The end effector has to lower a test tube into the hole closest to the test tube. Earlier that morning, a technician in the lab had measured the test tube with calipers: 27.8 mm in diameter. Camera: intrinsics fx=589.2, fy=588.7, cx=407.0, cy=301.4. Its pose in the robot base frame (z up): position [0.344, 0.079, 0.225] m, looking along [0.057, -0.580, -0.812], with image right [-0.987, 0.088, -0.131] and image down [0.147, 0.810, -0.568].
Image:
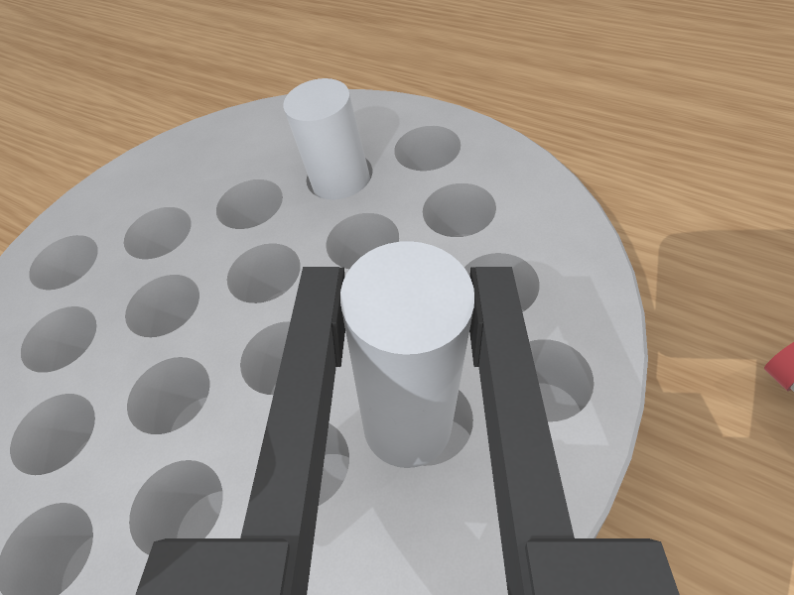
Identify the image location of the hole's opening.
(426, 420)
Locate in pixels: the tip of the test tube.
(407, 425)
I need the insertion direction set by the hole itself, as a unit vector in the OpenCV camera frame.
[0.13, 0.57, 0.81]
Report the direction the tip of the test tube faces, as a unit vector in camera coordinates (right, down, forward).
[0.00, 0.53, 0.85]
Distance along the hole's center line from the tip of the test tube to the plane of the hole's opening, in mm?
12.7 mm
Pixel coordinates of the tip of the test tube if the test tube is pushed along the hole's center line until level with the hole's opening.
(412, 440)
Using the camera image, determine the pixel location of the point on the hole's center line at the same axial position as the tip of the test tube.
(422, 404)
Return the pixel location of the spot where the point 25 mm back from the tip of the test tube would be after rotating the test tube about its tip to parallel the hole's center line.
(395, 390)
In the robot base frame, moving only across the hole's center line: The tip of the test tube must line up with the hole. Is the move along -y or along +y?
-y
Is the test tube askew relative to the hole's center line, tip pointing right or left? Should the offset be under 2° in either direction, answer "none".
left
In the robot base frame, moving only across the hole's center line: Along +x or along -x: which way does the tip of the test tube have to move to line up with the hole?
-x
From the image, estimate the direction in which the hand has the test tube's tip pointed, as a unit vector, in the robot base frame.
[0.13, -0.06, -0.99]
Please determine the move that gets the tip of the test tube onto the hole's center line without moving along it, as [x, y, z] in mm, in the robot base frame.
[-5.4, -6.5, 0.0]
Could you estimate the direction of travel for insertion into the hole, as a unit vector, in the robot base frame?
[0.00, 0.00, -1.00]
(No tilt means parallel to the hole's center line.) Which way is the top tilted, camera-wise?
Toward the camera.
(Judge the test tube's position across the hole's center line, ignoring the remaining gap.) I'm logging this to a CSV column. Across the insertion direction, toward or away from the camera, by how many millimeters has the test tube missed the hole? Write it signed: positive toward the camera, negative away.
5.5
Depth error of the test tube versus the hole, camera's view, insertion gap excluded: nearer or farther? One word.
nearer
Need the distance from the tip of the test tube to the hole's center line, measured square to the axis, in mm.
8.4
